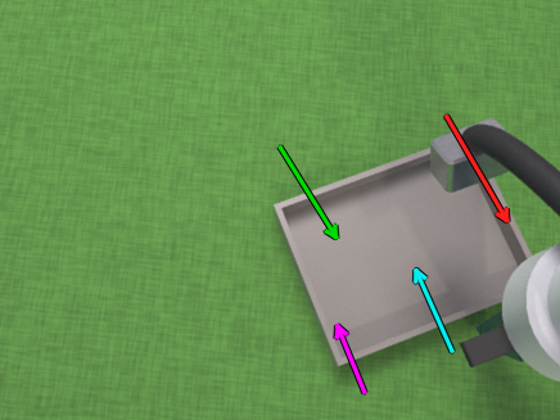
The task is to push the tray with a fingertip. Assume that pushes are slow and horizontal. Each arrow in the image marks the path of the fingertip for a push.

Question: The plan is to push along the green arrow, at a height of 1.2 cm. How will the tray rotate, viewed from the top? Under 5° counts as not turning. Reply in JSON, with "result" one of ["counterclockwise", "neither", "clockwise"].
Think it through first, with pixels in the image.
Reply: The push goes from (280, 147) to (336, 237).
In the image, it goes mostly down.
The center of mass is at (403, 248).
The push's line passes left of the center of mass.
Pushing down, left of the center of mass, turns it counterclockwise.
Answer: {"result": "counterclockwise"}
